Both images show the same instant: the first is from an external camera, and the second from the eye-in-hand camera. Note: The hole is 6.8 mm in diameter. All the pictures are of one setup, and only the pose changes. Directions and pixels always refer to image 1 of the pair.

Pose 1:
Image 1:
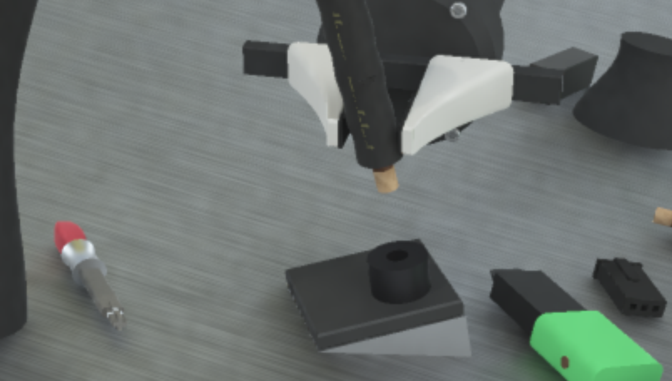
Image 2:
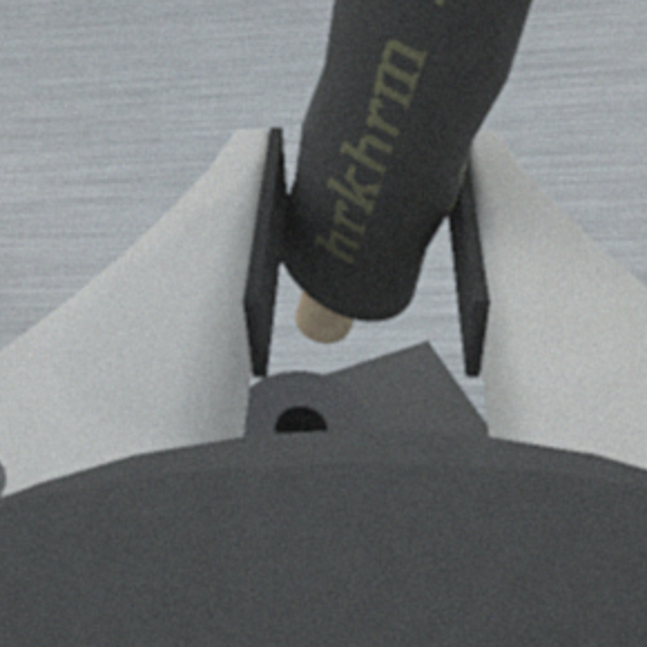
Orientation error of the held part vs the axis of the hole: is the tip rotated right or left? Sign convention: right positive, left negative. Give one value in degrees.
7
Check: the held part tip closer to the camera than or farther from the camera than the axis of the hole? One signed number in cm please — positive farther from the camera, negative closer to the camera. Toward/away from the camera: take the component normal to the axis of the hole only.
0.18
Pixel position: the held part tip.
[388, 188]
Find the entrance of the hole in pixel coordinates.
[397, 255]

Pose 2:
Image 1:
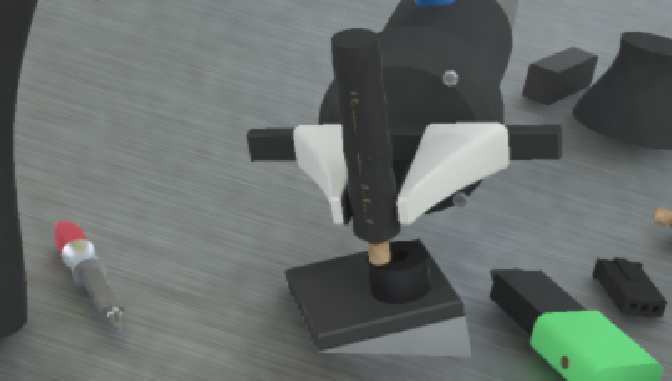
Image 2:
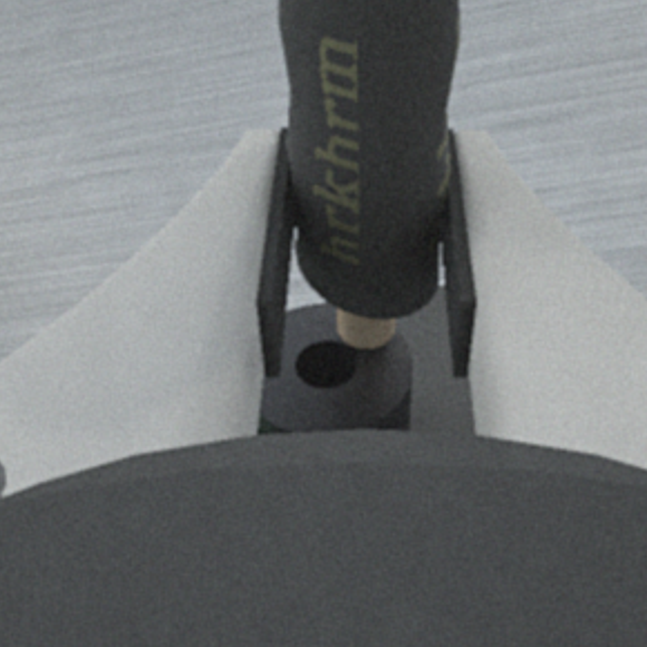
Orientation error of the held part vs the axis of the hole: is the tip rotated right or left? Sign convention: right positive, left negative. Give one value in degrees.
0
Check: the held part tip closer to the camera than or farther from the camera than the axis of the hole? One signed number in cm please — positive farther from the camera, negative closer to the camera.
-0.31
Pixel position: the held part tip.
[380, 259]
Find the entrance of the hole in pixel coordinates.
[397, 255]
